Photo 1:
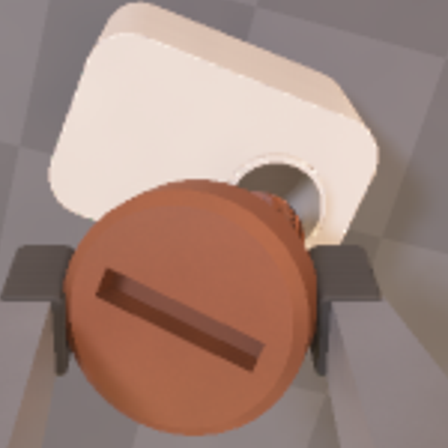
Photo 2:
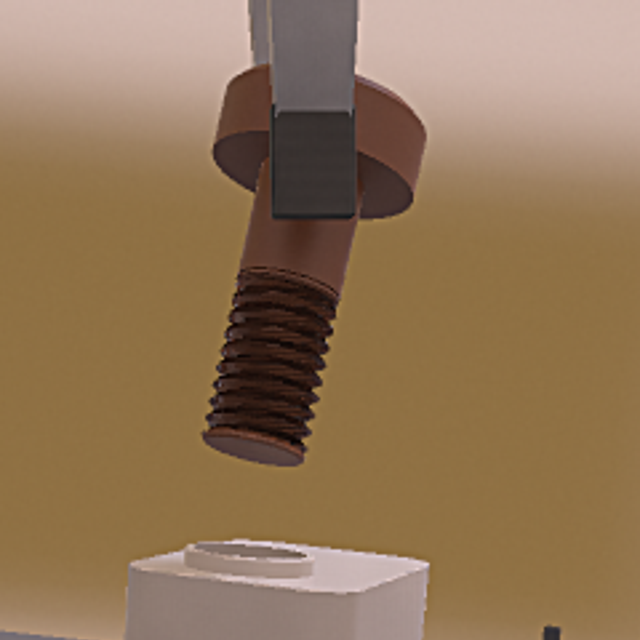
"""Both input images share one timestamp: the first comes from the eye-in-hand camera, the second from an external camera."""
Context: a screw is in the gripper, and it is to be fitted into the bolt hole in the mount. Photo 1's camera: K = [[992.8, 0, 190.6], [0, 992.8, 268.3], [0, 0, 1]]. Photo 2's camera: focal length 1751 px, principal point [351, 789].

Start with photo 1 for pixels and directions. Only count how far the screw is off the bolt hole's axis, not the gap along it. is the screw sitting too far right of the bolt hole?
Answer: no
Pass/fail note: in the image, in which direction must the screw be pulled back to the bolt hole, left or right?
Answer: Right
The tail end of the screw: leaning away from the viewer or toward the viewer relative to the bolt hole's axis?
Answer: toward
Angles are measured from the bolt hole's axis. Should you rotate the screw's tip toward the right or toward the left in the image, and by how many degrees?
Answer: Toward the left, 12°
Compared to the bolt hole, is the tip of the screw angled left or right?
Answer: Right.
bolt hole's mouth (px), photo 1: [275, 207]
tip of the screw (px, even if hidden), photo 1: [258, 236]
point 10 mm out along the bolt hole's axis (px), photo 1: [278, 222]
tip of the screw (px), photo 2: [252, 452]
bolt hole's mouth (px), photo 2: [249, 551]
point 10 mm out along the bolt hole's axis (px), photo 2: [253, 496]
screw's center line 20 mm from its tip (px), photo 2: [276, 346]
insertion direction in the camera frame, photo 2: [-0.09, 0.97, 0.24]
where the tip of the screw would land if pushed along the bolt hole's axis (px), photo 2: [245, 547]
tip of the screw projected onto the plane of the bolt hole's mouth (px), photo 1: [253, 209]
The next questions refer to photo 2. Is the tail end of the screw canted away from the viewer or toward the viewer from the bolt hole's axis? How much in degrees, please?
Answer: away, 15 deg
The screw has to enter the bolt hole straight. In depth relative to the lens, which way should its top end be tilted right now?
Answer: Toward the lens
